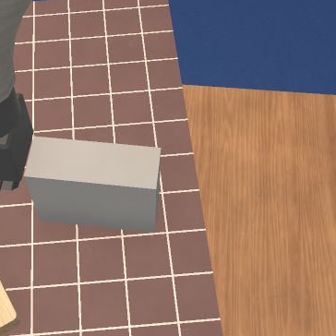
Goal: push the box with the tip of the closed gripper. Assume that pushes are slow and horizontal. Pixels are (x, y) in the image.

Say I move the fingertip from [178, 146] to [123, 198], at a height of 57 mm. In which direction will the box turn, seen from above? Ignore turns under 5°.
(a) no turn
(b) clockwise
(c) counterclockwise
b
